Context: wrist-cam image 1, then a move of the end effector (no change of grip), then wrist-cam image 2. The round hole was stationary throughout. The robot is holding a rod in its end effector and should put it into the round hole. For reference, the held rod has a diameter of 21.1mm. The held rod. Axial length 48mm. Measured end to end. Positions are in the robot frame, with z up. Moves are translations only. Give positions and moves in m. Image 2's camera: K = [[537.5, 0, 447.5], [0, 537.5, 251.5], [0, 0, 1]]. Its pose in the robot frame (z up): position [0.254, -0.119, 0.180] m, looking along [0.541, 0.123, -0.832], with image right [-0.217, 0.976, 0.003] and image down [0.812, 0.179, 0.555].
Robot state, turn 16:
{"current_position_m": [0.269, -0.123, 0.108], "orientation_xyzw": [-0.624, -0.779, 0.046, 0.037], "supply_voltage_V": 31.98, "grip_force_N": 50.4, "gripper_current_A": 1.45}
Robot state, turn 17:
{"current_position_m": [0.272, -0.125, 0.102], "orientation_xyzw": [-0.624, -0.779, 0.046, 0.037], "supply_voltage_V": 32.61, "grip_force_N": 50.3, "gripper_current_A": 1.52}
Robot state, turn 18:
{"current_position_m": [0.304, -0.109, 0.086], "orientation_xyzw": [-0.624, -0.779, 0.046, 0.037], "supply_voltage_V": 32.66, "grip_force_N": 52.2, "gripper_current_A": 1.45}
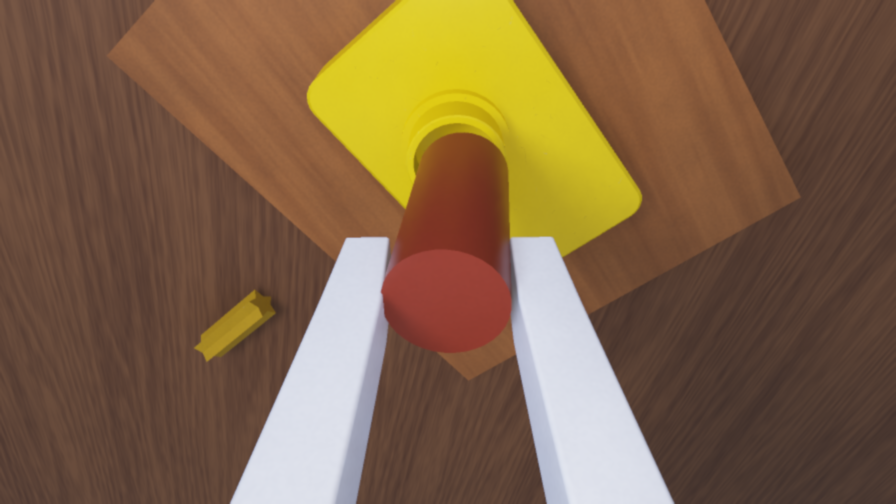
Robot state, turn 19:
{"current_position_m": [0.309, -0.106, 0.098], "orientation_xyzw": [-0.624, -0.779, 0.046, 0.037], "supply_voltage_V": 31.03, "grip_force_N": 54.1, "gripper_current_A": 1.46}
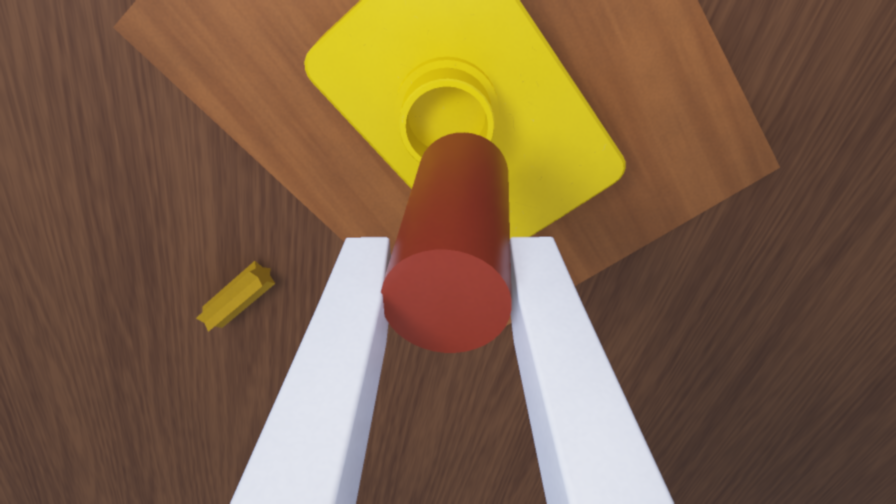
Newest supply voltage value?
31.03 V

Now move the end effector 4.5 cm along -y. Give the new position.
[0.309, -0.151, 0.098]

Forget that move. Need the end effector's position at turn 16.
[0.269, -0.123, 0.108]
